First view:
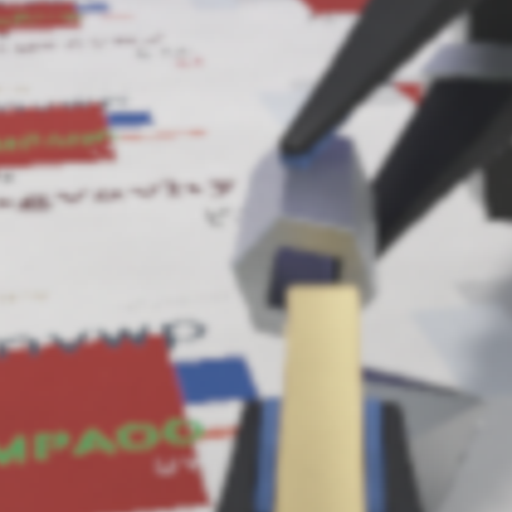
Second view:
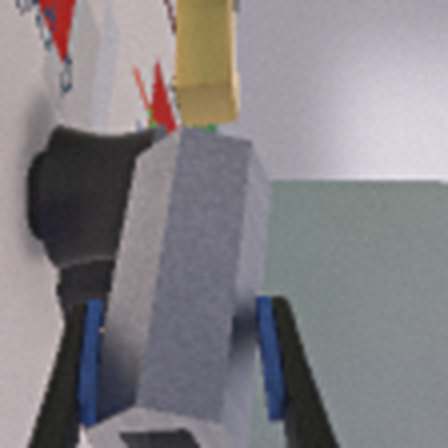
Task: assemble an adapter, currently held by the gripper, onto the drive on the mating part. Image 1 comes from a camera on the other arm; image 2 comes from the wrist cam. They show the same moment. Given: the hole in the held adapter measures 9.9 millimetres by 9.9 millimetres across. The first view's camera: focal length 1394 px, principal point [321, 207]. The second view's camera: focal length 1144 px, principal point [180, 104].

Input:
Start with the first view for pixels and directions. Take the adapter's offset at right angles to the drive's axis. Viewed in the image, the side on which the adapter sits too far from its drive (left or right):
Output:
Left

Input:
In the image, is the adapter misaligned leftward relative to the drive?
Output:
Yes

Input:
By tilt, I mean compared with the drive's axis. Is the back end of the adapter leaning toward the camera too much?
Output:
No
